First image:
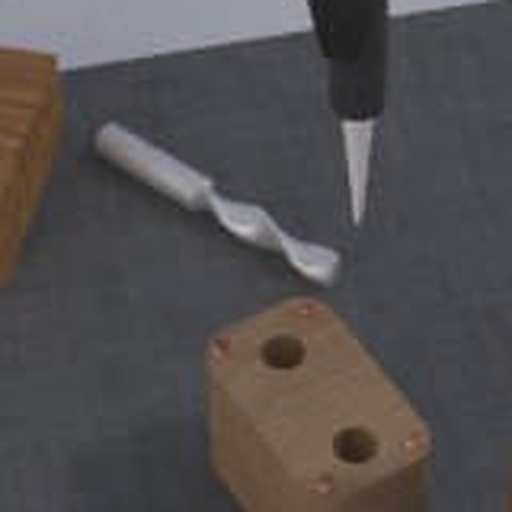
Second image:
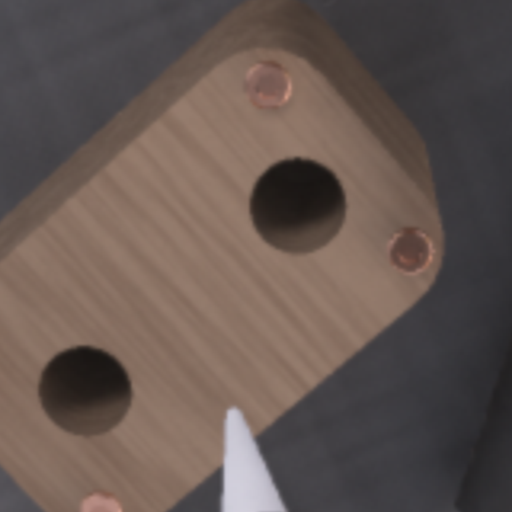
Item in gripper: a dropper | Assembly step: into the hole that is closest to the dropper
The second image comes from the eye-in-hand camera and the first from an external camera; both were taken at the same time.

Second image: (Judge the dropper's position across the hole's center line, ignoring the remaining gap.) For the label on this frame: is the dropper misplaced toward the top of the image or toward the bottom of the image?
Bottom
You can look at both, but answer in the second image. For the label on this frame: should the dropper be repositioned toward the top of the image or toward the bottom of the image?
Top
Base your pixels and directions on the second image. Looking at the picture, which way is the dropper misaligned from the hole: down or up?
Down
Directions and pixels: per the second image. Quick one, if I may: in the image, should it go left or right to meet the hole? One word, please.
right
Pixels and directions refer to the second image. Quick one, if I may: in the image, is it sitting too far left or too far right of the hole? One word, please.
left
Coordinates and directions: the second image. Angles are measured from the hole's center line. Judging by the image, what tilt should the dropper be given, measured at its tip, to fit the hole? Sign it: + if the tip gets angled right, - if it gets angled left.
6°
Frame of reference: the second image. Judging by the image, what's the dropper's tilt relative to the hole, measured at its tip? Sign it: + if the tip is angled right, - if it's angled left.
-6°
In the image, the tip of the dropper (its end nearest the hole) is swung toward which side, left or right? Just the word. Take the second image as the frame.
left
